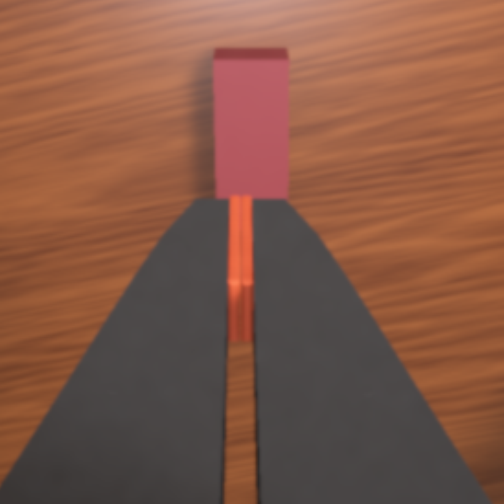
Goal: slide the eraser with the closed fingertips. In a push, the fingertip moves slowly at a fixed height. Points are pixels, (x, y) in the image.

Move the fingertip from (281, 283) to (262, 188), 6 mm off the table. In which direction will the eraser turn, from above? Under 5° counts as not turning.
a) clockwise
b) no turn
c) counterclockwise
b
